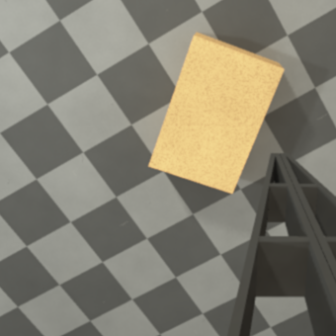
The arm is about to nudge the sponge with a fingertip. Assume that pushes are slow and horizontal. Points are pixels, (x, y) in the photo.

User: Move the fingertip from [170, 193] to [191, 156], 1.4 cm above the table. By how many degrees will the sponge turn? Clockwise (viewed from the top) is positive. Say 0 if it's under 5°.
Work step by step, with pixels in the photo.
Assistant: In the photo, it goes mostly up.
The center of mass is at [214, 113].
The push's line passes through the center of mass.
Pushing up, through the center of mass, slides it with almost no turn.
Answer: 0
